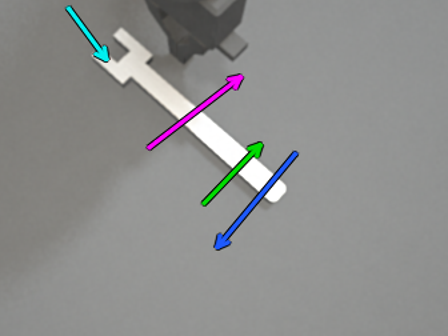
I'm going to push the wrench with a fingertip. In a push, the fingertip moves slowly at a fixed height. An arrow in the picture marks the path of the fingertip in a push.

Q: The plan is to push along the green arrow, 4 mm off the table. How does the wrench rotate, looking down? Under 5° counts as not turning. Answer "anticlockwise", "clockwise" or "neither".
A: anticlockwise
